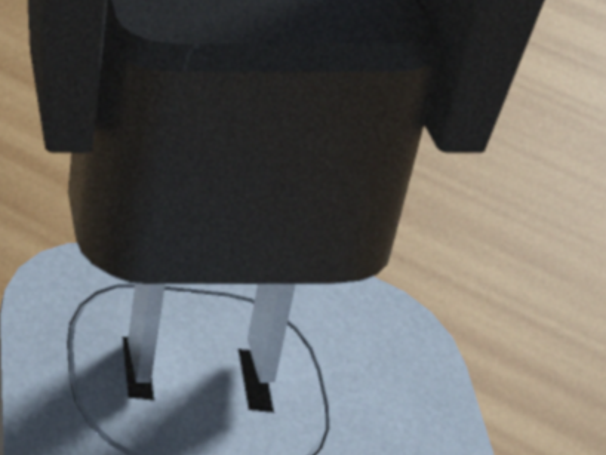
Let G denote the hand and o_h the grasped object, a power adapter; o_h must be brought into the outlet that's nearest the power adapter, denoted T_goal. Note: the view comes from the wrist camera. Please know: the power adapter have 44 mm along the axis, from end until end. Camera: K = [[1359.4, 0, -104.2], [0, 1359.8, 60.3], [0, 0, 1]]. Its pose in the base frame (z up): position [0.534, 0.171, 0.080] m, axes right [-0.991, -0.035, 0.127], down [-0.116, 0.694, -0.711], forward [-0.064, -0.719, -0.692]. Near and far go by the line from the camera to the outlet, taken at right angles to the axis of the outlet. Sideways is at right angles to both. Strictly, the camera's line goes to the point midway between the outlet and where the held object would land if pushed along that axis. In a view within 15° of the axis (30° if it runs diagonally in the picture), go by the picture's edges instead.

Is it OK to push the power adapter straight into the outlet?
Not yet. Swing the power adapter's rear end 12 deg to the right and 6 deg nearer to the camera, pivoting on its leading end. Then guide it straight in.
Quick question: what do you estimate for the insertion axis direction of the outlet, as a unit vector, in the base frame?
[0.00, 0.00, -1.00]
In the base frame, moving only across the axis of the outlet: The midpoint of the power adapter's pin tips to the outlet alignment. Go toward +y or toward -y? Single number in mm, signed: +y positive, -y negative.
0.3
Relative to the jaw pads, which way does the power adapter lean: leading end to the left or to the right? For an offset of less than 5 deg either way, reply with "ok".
ok
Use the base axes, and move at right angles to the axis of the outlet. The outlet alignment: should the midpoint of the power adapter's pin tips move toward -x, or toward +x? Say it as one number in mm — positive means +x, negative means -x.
-0.1
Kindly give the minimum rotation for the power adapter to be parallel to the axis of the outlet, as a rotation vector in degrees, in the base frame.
[-11, -8, 0]
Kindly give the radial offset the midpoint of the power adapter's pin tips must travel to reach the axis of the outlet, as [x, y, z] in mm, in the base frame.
[-0.1, 0.3, 0.0]
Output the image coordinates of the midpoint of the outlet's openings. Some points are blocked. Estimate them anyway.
(197, 374)
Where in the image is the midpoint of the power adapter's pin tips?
(199, 362)
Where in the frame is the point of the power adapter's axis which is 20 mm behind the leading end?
(224, 214)
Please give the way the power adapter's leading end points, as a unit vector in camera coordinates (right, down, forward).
[0.00, 0.84, 0.54]
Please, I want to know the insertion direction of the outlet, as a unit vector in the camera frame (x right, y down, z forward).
[-0.13, 0.71, 0.69]
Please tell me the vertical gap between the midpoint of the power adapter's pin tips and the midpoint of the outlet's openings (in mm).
1.6 mm
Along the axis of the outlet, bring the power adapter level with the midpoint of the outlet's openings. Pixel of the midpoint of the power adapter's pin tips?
(195, 371)
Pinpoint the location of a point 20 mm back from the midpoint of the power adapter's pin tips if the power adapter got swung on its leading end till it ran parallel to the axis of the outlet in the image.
(259, 245)
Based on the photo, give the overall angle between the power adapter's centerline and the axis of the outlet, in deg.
14 deg
